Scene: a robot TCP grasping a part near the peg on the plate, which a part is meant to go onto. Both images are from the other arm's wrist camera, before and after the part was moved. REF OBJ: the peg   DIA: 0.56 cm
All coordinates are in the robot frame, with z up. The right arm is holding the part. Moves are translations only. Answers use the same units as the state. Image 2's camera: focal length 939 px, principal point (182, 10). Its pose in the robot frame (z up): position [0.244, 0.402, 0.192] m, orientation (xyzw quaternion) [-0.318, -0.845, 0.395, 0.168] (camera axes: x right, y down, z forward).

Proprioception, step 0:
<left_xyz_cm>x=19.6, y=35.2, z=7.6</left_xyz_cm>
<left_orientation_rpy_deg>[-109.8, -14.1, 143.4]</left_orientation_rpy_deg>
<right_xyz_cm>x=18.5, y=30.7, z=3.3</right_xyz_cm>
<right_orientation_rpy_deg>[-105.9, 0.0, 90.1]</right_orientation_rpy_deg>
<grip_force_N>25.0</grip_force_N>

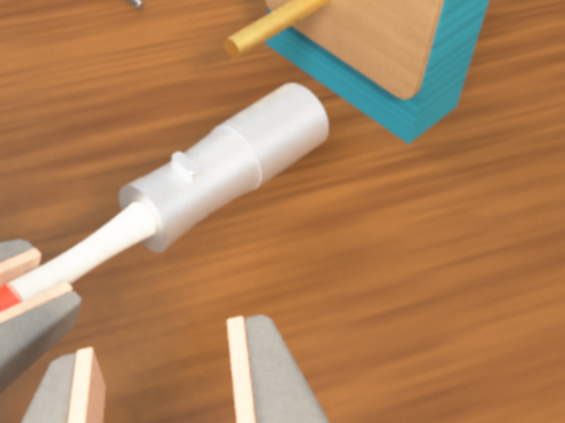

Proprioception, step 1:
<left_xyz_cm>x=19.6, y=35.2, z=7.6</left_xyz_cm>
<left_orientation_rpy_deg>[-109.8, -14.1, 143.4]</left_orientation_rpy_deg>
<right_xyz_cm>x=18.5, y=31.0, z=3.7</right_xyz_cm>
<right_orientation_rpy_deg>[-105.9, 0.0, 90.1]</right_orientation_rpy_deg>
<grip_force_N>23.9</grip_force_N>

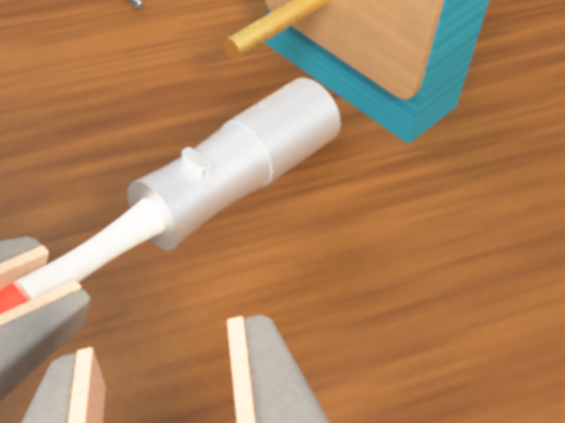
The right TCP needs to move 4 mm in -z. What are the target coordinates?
x=18.5, y=31.0, z=3.3

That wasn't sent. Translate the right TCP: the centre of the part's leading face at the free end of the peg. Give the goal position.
x=18.5, y=28.2, z=3.7

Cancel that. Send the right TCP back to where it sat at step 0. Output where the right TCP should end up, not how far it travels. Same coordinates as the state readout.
x=18.5, y=30.7, z=3.3

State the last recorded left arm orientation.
[-109.8, -14.1, 143.4]
